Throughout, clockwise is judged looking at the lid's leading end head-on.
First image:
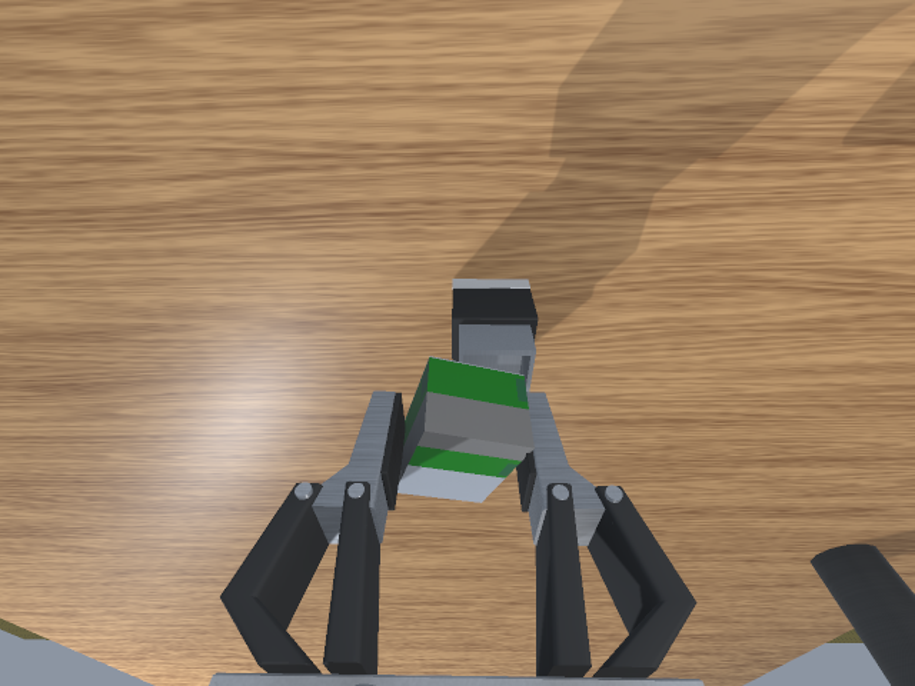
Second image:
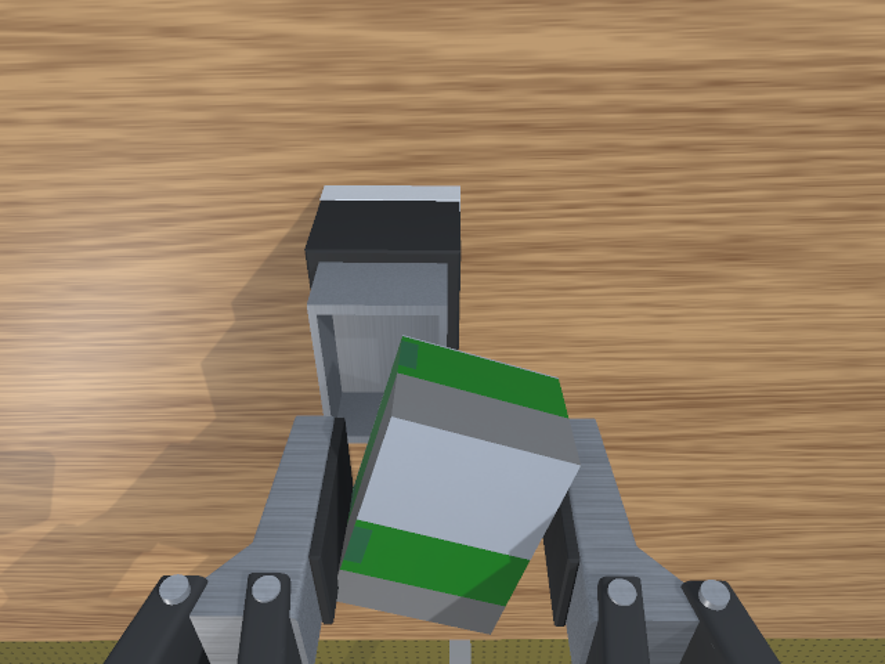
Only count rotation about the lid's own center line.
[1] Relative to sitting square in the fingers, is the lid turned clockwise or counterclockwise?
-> counterclockwise
